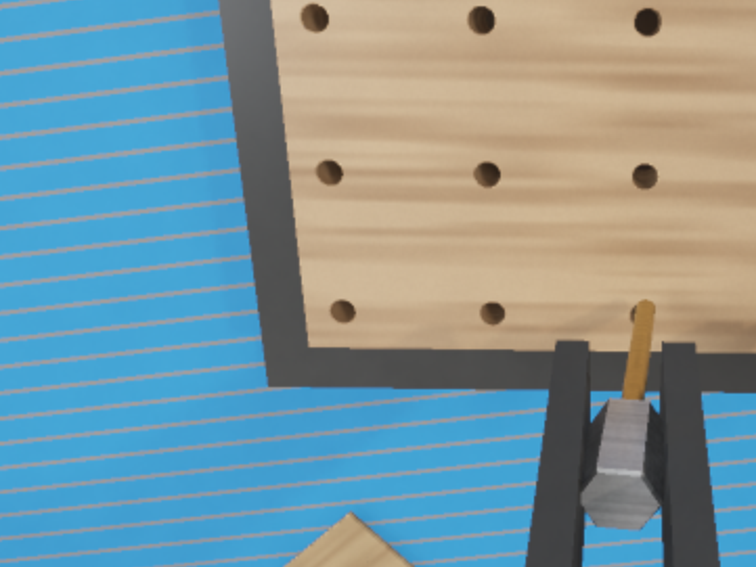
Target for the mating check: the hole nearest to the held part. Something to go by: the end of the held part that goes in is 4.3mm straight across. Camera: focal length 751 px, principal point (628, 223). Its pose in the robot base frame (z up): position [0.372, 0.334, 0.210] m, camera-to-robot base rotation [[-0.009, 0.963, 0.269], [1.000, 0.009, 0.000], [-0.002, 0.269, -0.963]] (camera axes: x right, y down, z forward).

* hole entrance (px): (642, 315)
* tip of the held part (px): (645, 308)
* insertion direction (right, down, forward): [0.00, -0.27, 0.96]
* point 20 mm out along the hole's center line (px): (644, 353)
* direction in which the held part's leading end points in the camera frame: [0.09, -0.41, 0.91]
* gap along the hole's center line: 7.1 mm
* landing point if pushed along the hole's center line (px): (645, 296)

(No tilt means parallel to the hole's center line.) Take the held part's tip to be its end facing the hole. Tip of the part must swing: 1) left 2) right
1

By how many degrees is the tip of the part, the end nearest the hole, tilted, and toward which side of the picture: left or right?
6° to the right

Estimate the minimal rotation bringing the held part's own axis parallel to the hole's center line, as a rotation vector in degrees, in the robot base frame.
[-5, -9, 0]

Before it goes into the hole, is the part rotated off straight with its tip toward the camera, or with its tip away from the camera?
It's rotated with its tip toward the camera.

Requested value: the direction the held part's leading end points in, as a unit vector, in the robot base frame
[-0.15, 0.09, -0.98]

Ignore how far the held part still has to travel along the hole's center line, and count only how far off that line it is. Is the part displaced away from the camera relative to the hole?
No

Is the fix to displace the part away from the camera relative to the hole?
Yes

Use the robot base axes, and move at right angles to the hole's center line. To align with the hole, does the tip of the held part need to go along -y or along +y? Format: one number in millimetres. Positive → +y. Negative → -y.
-0.6

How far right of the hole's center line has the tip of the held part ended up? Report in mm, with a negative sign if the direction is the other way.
+0.9

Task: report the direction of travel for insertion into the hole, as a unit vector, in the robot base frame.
[0.00, 0.00, -1.00]
